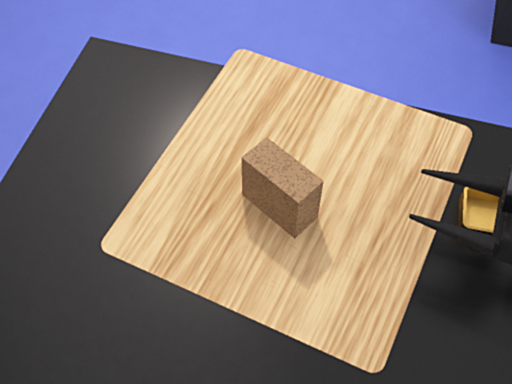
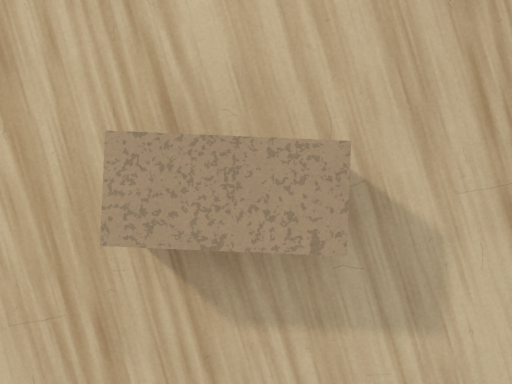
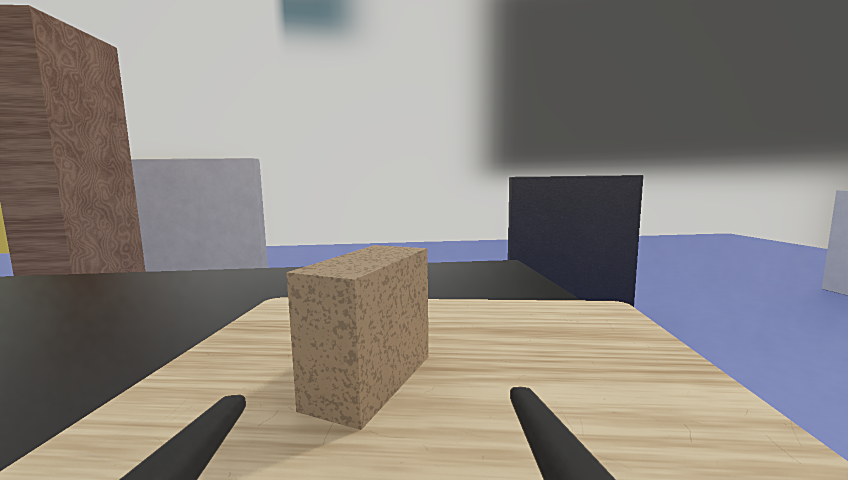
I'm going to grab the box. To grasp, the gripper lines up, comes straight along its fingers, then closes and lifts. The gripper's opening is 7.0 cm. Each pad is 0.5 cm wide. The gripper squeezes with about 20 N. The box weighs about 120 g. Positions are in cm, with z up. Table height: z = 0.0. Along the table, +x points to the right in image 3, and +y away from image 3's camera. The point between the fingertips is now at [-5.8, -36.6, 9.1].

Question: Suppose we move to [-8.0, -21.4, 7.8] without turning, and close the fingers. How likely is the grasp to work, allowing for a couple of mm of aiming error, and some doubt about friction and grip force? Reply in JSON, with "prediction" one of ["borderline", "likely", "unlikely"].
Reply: {"prediction": "unlikely"}

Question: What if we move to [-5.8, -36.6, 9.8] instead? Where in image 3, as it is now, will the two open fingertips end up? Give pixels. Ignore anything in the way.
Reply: [243, 377] and [510, 369]

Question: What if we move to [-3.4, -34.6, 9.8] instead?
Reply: [350, 344] and [572, 338]
